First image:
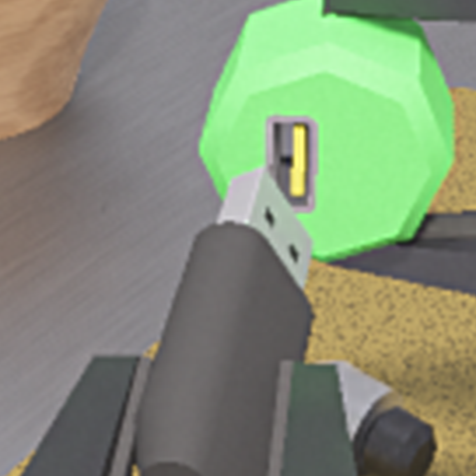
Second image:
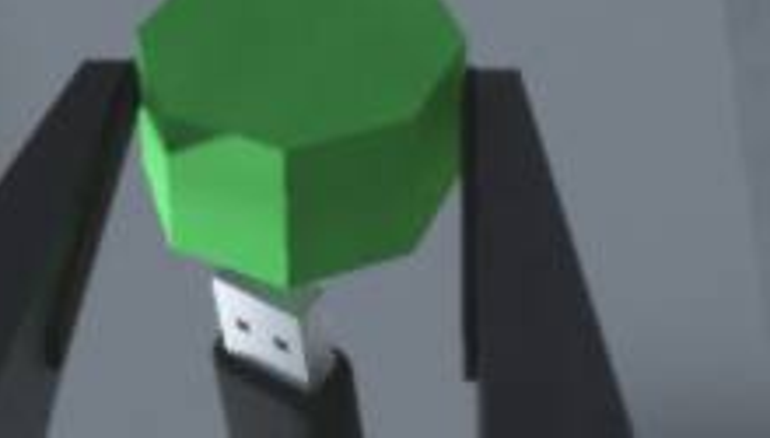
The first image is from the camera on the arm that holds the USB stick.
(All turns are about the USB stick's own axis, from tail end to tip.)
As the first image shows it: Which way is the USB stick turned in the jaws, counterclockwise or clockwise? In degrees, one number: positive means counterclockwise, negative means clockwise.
31

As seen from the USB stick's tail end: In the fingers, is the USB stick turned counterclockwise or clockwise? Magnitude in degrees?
Counterclockwise, 31°

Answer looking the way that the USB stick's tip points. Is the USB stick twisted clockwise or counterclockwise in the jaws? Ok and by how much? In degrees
Counterclockwise, 31°
